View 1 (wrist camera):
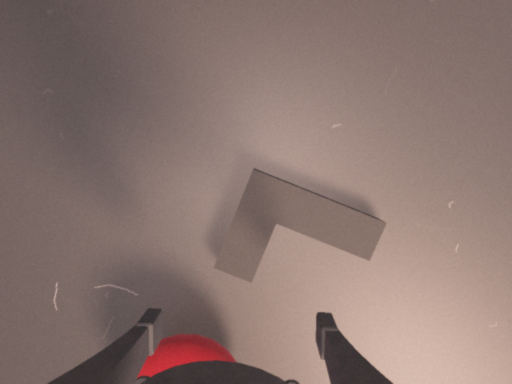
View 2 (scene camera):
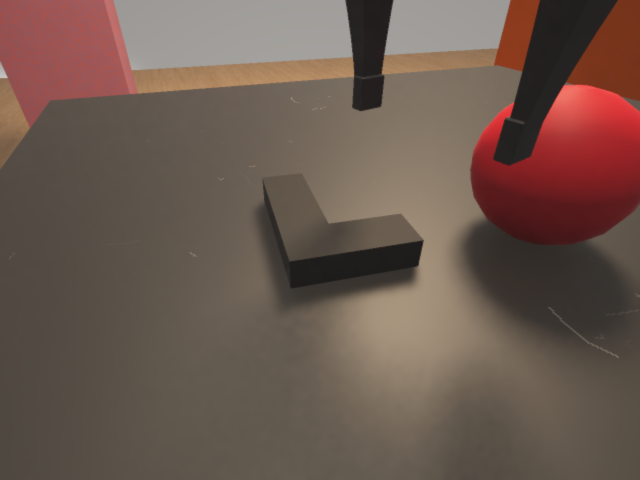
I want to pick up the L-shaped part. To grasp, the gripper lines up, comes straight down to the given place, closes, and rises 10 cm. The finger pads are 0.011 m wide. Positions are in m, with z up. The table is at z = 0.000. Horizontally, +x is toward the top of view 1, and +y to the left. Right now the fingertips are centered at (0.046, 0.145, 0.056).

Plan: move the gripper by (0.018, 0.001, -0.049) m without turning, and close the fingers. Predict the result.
It's held firmly, and lifts cleanly.
